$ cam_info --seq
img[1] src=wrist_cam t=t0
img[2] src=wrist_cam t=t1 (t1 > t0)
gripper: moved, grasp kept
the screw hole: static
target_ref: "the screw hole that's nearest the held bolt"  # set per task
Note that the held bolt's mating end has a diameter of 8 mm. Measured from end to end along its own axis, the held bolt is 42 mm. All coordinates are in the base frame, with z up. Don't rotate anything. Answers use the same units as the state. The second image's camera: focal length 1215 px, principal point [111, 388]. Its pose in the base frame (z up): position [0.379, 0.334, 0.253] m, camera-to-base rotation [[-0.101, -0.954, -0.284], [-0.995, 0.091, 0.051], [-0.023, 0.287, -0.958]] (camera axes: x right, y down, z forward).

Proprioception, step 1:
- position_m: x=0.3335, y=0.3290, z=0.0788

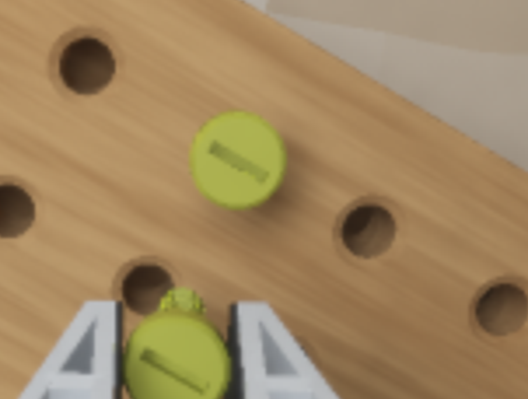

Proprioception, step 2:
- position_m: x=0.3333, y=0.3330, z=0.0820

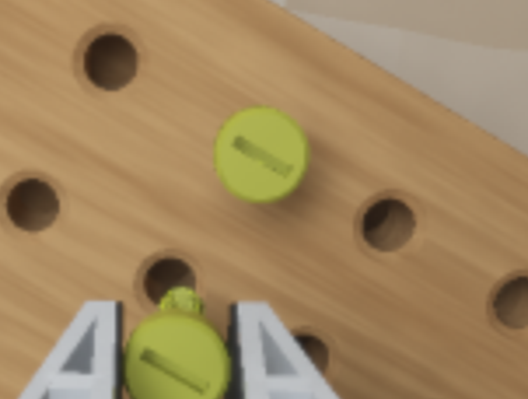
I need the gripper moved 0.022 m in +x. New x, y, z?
x=0.3553, y=0.3330, z=0.0820
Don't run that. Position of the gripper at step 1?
x=0.3335, y=0.3290, z=0.0788
